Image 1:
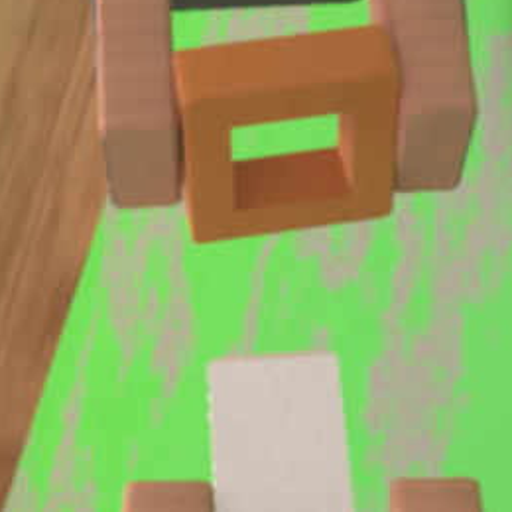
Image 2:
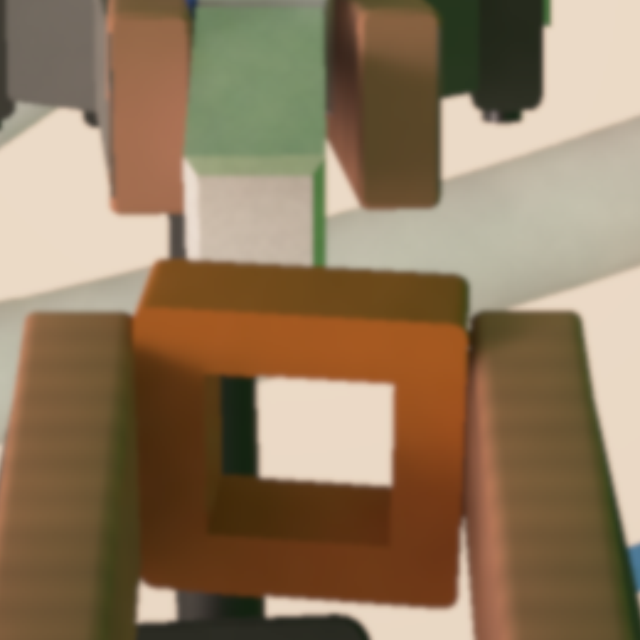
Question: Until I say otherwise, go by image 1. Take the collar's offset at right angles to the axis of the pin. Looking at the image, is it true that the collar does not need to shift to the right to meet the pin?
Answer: Yes

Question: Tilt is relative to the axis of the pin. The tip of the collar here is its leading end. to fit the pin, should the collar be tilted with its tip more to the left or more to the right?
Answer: left

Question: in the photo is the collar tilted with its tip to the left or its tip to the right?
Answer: right

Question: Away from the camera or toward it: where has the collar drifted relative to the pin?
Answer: Away from it

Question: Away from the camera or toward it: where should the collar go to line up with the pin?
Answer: Toward it

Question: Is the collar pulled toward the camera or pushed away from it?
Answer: pushed

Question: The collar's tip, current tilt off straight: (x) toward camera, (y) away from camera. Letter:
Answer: x
